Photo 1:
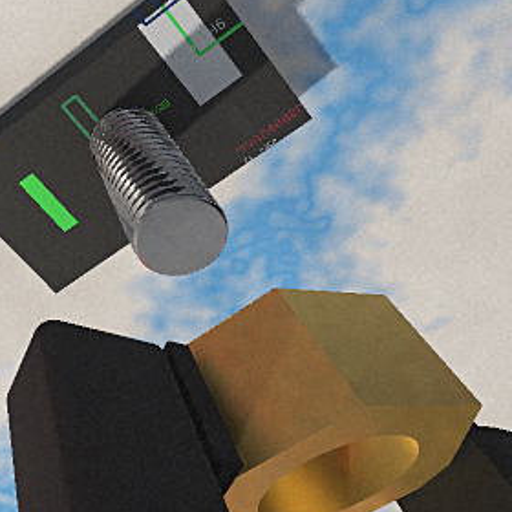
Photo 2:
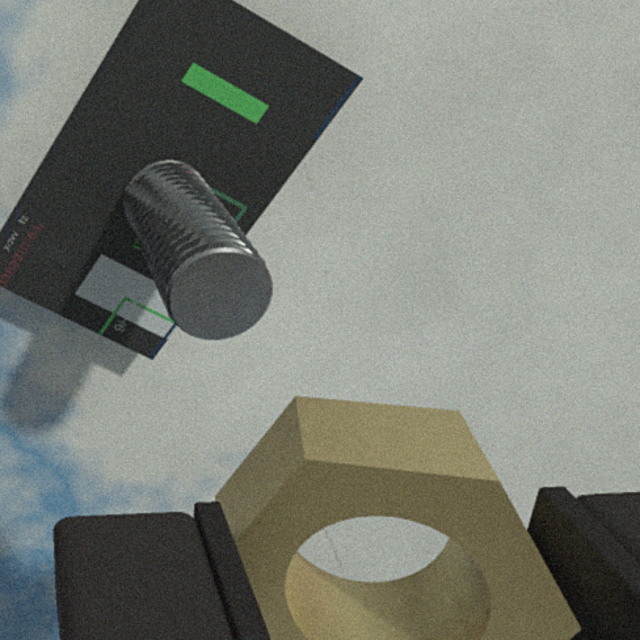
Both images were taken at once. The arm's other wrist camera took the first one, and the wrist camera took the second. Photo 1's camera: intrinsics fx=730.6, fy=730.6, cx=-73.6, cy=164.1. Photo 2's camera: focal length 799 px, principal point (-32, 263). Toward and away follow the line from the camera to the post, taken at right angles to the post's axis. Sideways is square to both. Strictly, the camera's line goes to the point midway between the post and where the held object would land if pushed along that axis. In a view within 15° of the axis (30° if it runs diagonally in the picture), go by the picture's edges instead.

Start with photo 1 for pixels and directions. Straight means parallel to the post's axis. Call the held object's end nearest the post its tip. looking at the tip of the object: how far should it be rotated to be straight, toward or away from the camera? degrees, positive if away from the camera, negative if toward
+19°

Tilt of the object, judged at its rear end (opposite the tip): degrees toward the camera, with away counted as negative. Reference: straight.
-19°

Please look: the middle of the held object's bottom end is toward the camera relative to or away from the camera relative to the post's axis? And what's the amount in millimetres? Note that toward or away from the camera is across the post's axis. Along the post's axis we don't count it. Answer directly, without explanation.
toward, 7.5 mm

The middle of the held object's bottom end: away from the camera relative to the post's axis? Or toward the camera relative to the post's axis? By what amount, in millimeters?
toward, 7.5 mm

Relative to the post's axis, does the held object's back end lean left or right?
right
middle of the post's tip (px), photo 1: (181, 238)
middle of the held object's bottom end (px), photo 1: (261, 366)
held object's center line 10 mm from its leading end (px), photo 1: (315, 448)
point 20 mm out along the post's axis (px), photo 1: (223, 313)
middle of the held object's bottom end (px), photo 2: (362, 513)
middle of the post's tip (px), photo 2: (220, 296)
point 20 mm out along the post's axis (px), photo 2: (262, 372)
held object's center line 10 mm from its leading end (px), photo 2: (377, 572)
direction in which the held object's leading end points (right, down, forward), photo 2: [0.31, -0.27, 0.91]
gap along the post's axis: 38.7 mm
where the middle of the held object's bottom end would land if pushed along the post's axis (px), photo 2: (252, 327)
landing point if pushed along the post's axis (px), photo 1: (166, 202)

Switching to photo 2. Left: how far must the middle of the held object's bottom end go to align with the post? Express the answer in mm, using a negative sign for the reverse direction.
+1.7

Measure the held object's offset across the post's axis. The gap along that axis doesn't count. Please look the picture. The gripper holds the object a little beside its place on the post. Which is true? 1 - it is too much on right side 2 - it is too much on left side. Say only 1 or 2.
1
